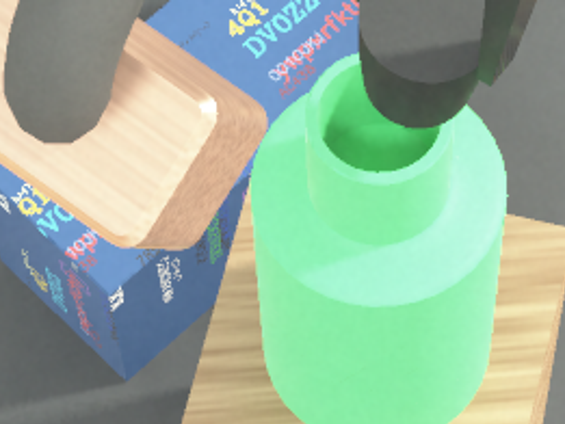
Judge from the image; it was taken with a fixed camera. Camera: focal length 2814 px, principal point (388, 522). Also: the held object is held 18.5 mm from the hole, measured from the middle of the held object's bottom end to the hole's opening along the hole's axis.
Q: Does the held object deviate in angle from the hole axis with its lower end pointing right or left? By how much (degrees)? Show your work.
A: Lower end at (418, 76)
20 mm back along its center line: (426, 30)
If it were straight, that would be at (420, 21)
The difference has a component of 6.6 px right
At about 5.84 px/mm, that's 6.6 / 5.84 = 1.1 mm
Its rear end leans asin(1.1 / 20) = 3° that way, so its lower end points left
Answer: 3 degrees left

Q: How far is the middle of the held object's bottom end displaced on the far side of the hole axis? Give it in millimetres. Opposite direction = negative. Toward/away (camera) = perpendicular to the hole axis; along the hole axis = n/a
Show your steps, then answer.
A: Lower end at (418, 76), hole at (379, 116)
Gap along the axis ≈ 18.5 mm
Pushed straight in, it lands at (416, 124)
Its miss has a component of 7.7 px to the near side
Scale that way ≈ 4.87 px/mm
Offset = 7.7 / 4.87 = 1.6 mm
Answer: -1.6

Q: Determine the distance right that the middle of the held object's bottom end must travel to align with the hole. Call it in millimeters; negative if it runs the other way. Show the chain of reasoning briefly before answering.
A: Lower end at (418, 76), hole at (379, 116)
Gap along the axis ≈ 18.5 mm
Pushed straight in, it lands at (416, 124)
Its miss has a component of 37.1 px right
Scale that way ≈ 5.43 px/mm
Offset = 37.1 / 5.43 = 6.8 mm
Answer: -6.8

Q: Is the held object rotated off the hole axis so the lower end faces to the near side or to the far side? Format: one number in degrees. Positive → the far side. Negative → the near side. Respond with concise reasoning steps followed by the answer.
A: Lower end at (418, 76)
20 mm back along its center line: (426, 30)
If it were straight, that would be at (420, 21)
The difference has a component of 8.6 px to the near side
At about 5.18 px/mm, that's 8.6 / 5.18 = 1.7 mm
Its rear end leans asin(1.7 / 20) = 5° that way, so its lower end points to the far side
Answer: 5
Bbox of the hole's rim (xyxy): [317, 60, 441, 172]
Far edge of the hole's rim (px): (381, 60)
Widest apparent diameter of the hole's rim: 125 px
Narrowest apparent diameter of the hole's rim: 111 px
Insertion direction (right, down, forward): [-0.01, 0.33, 0.95]
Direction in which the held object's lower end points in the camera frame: [-0.06, 0.24, 0.97]
